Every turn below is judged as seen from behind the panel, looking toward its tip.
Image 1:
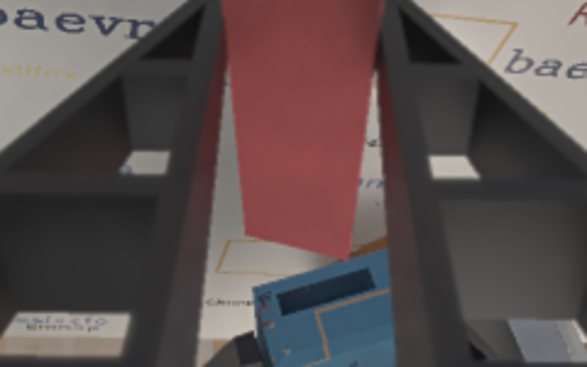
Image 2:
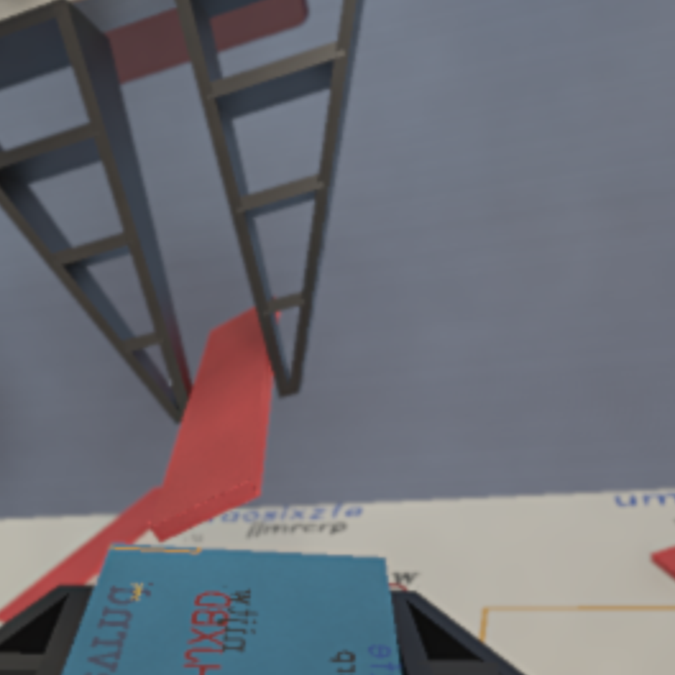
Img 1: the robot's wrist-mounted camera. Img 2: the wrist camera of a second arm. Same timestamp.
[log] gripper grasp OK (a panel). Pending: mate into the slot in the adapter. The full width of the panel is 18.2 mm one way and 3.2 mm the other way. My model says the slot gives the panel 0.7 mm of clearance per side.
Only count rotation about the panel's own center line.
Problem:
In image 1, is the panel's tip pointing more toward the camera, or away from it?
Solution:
Away

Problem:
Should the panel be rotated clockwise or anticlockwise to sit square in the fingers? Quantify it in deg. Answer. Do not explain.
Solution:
14° anticlockwise
